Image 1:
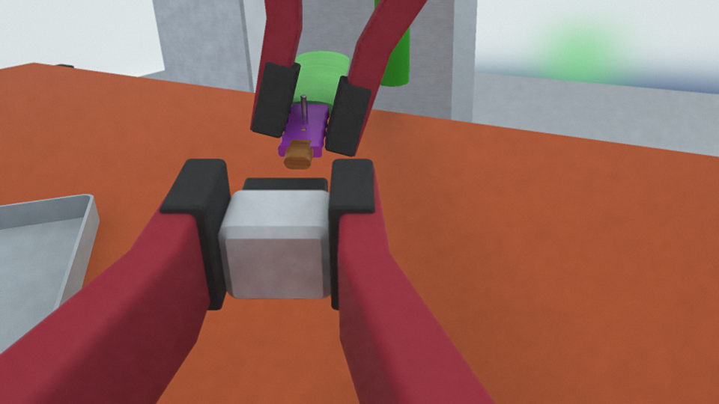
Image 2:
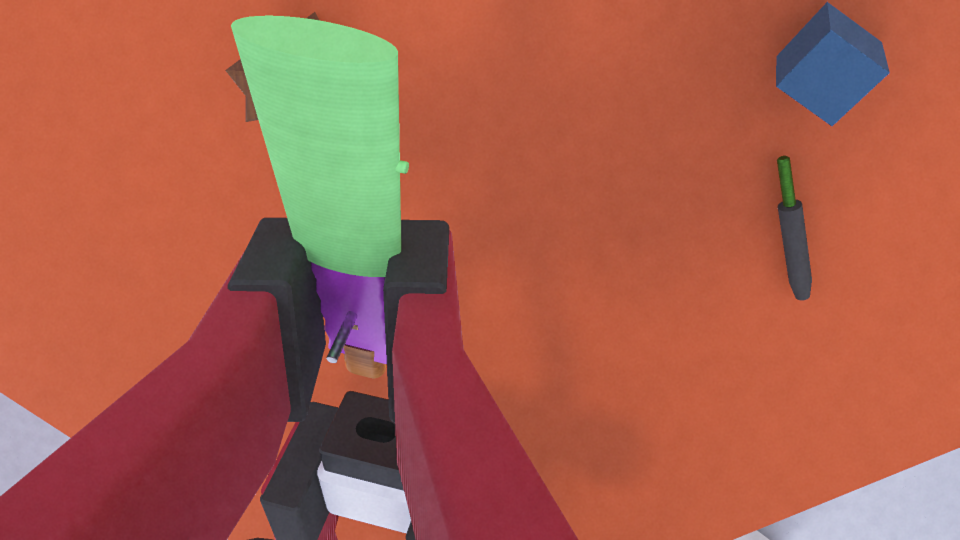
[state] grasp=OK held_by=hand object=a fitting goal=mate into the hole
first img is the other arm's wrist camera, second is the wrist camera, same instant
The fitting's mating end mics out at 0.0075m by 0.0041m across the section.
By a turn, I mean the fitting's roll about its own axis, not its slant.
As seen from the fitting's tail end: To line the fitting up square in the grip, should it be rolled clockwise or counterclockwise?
Counterclockwise
